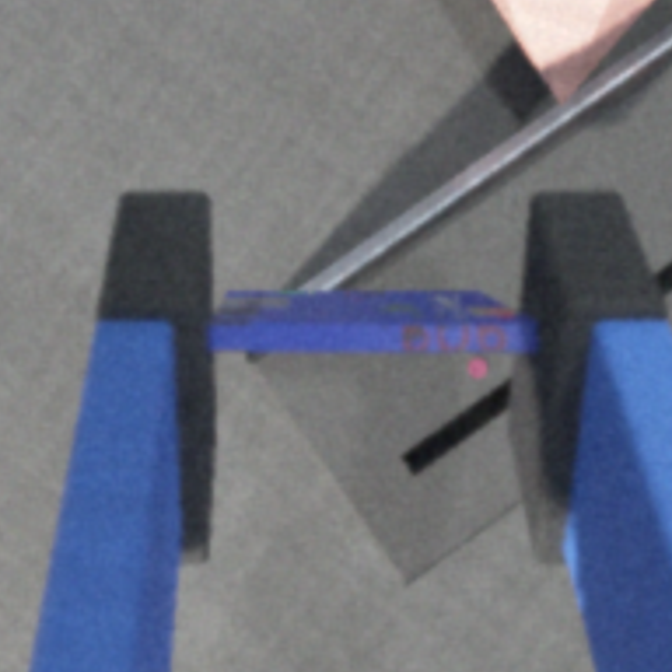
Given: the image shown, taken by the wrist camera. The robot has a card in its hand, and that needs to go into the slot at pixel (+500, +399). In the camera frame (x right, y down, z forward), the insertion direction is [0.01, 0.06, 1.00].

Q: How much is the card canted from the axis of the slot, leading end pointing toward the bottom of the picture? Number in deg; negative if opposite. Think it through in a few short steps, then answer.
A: Leading end at [353, 301]
30 mm back along its center line: [372, 334]
If it were straight, that would be at [372, 334]
The difference has a component of 0.0 px toward the top of the picture
At about 13.62 px/mm, that's 0.0 / 13.62 = 0.0 mm
Its tail end leans asin(0.0 / 30) = 0° that way
Answer: 0

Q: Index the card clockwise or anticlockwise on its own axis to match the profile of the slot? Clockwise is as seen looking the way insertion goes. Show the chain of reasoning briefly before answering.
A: Across its leading end, its midline runs from [228, 301] to [479, 301]
Matched to the slot, that would run from [251, 374] to [456, 228]
So it's rolled about 35° clockwise
Answer: Anticlockwise

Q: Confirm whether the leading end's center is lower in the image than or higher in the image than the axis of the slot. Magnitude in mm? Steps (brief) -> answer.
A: Leading end at [353, 301], slot at [500, 399]
Gap along the axis ≈ 17.8 mm
Pushed straight in, it lands at [346, 287]
Its miss has a component of 111.7 px toward the top of the picture
Scale that way ≈ 9.35 px/mm
Offset = 111.7 / 9.35 = 11.9 mm
Answer: Higher, 11.9 mm

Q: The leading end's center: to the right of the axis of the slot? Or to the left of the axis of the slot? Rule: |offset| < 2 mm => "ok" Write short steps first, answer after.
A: Leading end at [353, 301], slot at [500, 399]
Gap along the axis ≈ 17.8 mm
Pushed straight in, it lands at [346, 287]
Its miss has a component of 152.8 px to the left
Scale that way ≈ 9.28 px/mm
Offset = 152.8 / 9.28 = 16.5 mm
Answer: Left

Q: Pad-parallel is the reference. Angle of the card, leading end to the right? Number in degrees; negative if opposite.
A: 1

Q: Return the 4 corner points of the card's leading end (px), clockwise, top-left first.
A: [228, 290], [479, 290], [479, 312], [228, 312]

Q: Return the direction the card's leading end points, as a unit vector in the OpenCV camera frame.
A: [0.01, 0.06, 1.00]
